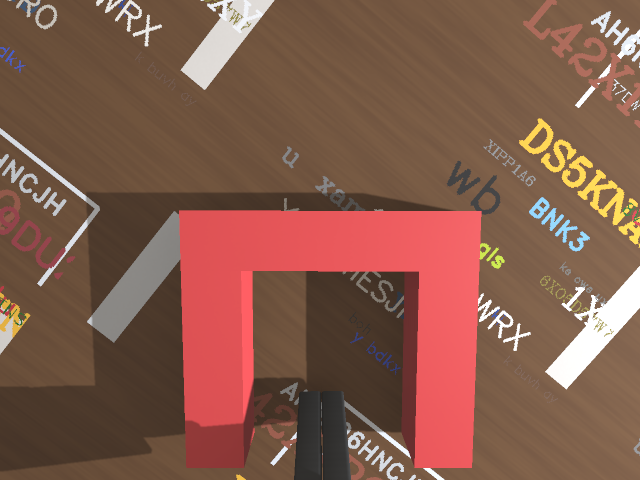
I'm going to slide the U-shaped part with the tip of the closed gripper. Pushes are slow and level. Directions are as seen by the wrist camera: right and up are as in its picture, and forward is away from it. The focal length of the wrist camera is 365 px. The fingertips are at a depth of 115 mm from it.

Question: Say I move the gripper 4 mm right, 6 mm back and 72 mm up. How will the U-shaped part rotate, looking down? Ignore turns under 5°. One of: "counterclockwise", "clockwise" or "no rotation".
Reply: no rotation

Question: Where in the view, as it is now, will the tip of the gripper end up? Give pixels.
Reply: [334, 174]

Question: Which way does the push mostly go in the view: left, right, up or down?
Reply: up

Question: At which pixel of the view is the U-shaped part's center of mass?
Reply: [329, 309]
